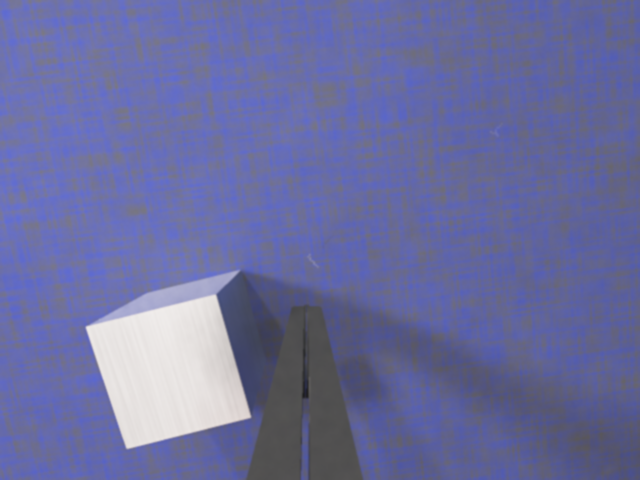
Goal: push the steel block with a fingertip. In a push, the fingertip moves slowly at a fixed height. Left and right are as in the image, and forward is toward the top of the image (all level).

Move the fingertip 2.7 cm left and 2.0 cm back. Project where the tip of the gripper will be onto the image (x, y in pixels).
(215, 377)

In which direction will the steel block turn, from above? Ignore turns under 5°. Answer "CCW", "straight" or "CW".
CW

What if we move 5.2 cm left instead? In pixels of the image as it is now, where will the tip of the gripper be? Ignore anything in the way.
(126, 314)
